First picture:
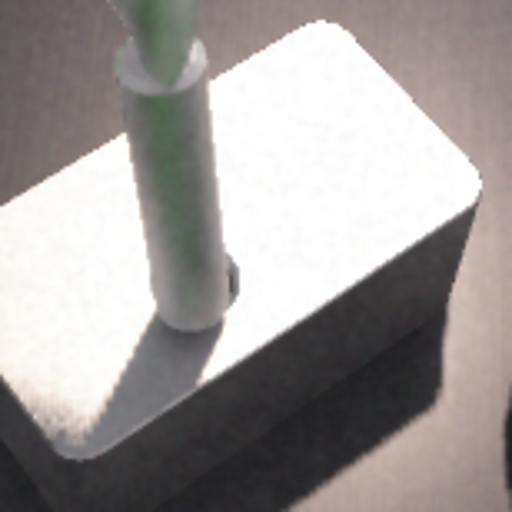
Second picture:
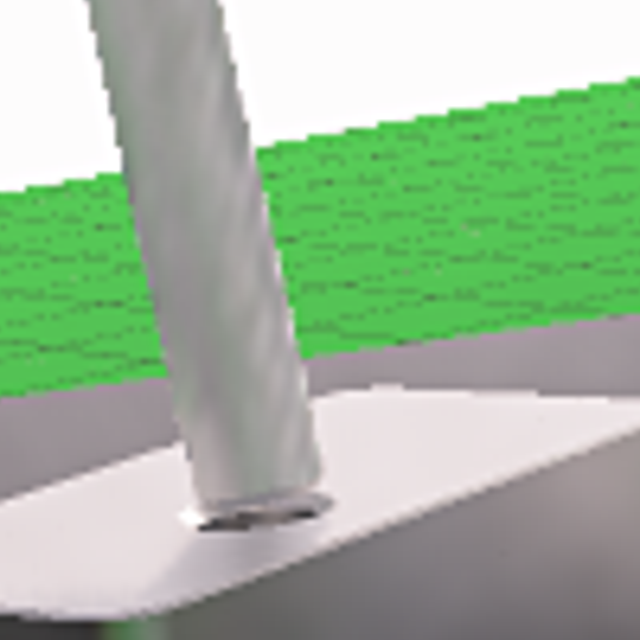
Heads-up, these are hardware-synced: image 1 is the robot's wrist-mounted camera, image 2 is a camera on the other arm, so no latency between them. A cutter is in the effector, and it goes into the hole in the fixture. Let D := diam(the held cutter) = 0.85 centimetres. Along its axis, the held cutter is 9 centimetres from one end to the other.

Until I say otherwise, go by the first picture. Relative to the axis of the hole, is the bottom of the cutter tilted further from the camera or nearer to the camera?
Nearer
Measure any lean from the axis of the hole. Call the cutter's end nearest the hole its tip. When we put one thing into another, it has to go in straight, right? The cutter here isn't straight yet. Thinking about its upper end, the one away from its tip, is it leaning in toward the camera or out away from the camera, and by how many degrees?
Out away from the camera, 7 degrees.
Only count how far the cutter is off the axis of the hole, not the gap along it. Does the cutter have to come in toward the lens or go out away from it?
out
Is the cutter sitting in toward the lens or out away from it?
in
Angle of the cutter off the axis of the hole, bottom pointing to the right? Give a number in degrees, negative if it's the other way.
4
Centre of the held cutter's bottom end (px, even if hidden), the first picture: (193, 303)
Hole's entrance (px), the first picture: (195, 280)
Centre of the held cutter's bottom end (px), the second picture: (263, 499)
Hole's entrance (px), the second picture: (256, 511)
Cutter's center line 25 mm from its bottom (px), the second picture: (178, 115)
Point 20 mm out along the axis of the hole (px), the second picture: (220, 208)
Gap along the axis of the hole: 1.5 mm
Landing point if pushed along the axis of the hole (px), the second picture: (266, 522)
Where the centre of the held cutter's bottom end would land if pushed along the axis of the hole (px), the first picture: (193, 309)
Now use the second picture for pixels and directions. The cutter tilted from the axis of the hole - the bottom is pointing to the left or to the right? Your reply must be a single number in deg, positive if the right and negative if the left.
6
